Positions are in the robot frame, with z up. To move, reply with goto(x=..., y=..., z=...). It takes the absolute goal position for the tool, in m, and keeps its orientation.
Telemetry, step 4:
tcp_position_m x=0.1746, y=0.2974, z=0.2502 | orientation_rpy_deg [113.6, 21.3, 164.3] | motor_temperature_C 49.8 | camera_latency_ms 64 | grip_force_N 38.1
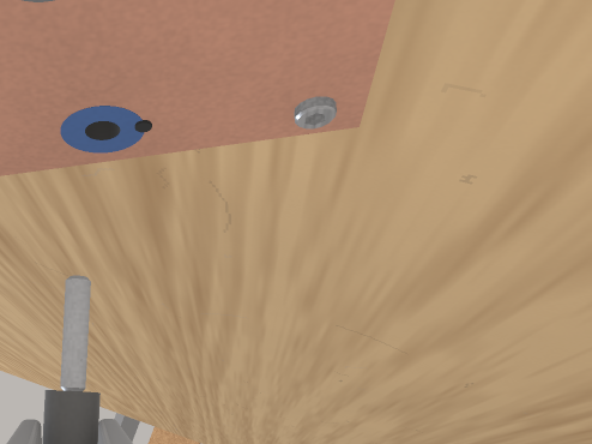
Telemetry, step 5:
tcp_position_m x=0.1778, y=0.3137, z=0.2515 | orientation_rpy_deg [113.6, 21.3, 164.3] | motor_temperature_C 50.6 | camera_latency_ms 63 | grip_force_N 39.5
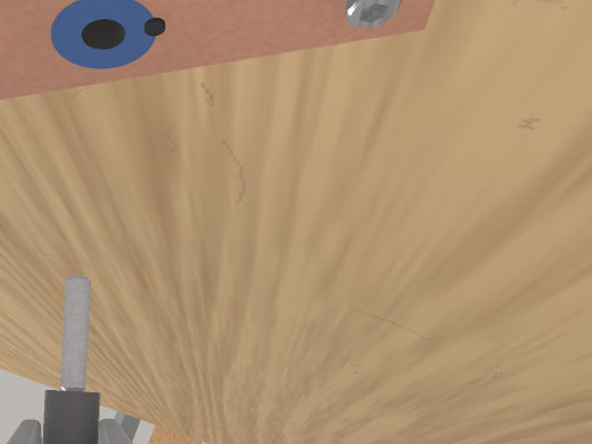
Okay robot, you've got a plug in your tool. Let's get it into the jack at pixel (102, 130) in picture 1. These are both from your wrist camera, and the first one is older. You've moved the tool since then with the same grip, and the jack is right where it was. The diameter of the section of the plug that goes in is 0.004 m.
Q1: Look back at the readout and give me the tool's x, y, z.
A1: x=0.1778, y=0.3137, z=0.2515
